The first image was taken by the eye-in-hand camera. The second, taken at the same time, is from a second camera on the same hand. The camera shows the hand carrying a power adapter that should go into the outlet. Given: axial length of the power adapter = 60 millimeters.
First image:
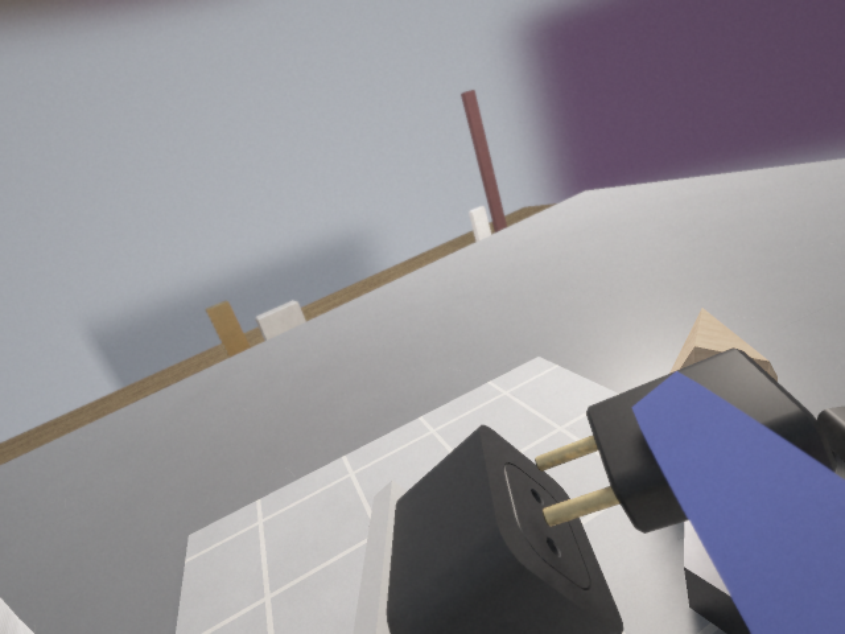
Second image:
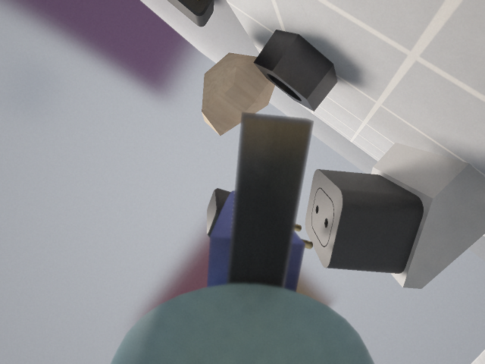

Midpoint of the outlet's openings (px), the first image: (545, 520)
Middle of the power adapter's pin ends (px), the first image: (541, 489)
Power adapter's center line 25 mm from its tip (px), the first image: (632, 457)
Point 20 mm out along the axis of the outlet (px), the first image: (597, 478)
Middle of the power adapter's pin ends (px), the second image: (305, 236)
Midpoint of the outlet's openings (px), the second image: (321, 215)
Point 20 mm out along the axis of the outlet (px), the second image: (289, 213)
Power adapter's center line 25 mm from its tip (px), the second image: (268, 226)
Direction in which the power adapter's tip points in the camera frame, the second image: [0.93, 0.29, 0.24]
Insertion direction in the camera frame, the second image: [1.00, 0.09, 0.03]
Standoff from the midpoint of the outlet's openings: 8.8 mm
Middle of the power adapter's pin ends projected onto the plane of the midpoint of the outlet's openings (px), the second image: (319, 237)
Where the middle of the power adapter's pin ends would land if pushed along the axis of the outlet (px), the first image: (517, 508)
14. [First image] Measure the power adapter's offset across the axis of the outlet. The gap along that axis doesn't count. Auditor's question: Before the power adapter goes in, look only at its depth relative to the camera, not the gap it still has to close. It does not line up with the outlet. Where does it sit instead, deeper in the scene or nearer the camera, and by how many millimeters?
Nearer the camera, 11.6 mm
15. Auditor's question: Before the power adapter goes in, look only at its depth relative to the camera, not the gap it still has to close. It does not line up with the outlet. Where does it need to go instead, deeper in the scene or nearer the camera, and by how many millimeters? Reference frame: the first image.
Deeper in the scene, 11.6 mm
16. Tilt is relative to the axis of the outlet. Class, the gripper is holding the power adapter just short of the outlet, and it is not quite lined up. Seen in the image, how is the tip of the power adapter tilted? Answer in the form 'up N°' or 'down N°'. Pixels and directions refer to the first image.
up 17°
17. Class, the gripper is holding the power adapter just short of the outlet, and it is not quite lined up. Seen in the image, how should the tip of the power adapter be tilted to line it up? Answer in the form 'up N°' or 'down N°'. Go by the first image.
down 17°
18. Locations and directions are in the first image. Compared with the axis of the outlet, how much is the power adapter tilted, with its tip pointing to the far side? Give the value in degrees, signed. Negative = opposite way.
-4
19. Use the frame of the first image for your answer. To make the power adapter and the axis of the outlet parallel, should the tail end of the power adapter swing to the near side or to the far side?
Near side
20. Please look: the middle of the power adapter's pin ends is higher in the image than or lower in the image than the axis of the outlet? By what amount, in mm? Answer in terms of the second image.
Lower, 13.3 mm
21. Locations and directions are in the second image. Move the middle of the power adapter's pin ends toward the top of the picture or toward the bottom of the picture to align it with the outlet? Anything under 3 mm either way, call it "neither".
Up
